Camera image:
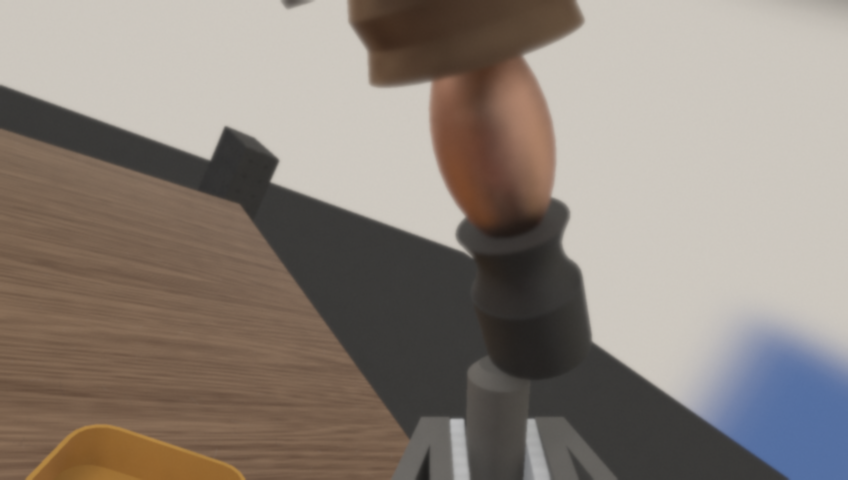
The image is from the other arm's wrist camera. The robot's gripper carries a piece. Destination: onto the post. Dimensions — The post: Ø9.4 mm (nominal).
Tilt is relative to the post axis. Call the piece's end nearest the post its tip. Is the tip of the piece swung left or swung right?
It's swung right.
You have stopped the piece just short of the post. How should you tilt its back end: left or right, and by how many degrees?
Right, 13°
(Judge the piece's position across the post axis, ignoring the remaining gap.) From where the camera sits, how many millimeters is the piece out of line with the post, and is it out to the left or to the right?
5.6 mm, to the right
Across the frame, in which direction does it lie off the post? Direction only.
right
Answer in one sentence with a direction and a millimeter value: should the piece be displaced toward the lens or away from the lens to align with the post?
It should be displaced 2.9 mm toward the lens.
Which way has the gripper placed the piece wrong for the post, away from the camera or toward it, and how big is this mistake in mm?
Away from the camera, 2.9 mm.
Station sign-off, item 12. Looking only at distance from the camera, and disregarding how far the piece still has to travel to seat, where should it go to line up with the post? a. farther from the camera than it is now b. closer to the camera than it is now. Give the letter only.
b
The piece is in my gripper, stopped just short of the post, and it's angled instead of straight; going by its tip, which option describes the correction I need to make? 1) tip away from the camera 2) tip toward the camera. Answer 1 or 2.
2
